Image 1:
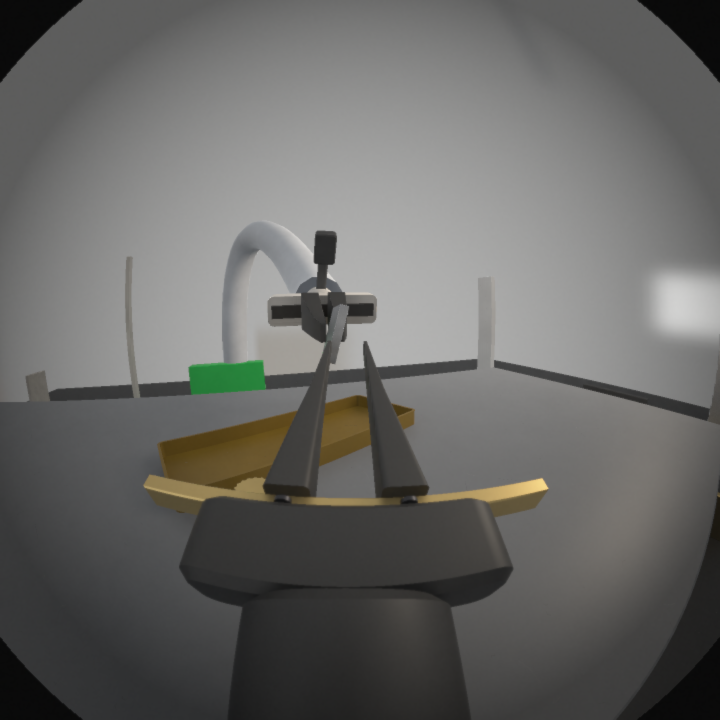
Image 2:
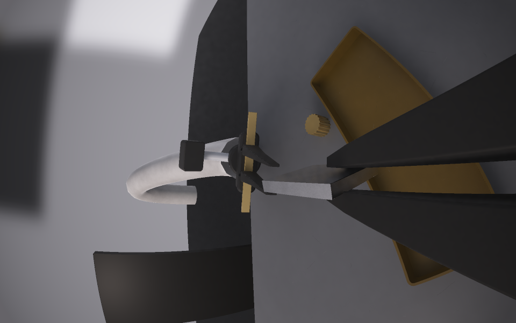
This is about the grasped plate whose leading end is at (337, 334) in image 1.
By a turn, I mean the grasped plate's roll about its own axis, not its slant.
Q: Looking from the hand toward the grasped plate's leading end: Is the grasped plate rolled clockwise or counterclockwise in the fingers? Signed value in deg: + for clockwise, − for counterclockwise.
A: -15
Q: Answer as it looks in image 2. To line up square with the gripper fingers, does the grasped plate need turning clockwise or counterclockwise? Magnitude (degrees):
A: Clockwise, 15°
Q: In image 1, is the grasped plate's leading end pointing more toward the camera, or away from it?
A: Toward
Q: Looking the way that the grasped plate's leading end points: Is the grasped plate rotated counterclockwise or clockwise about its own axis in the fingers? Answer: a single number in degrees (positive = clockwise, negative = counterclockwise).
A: -15
